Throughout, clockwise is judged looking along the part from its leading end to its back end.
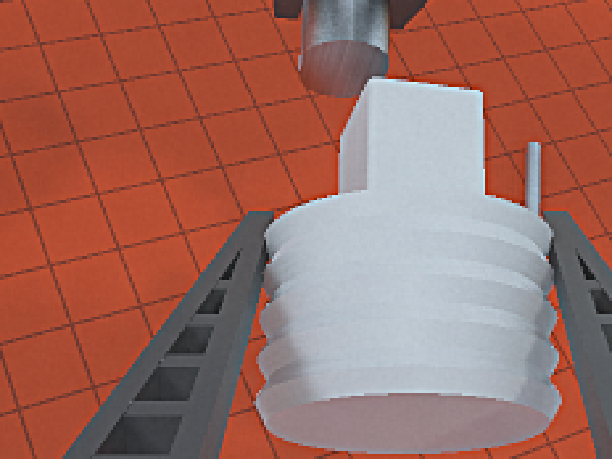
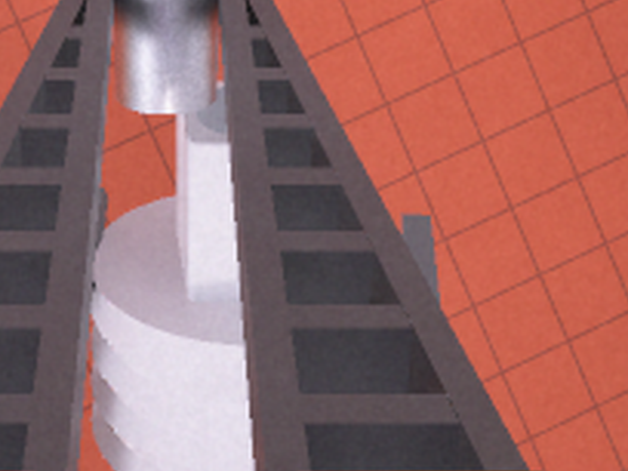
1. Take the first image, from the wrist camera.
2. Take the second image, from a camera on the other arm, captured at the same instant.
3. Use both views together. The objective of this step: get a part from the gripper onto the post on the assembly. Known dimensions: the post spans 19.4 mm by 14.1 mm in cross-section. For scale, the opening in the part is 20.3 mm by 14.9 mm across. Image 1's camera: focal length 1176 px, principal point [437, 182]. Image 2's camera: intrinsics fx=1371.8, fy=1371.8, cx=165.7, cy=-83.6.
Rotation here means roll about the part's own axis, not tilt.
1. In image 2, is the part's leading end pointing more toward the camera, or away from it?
Toward
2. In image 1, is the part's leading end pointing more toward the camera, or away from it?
Away
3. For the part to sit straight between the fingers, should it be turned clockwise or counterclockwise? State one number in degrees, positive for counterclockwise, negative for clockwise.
-15
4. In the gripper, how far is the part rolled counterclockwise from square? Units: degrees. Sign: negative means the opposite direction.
+15
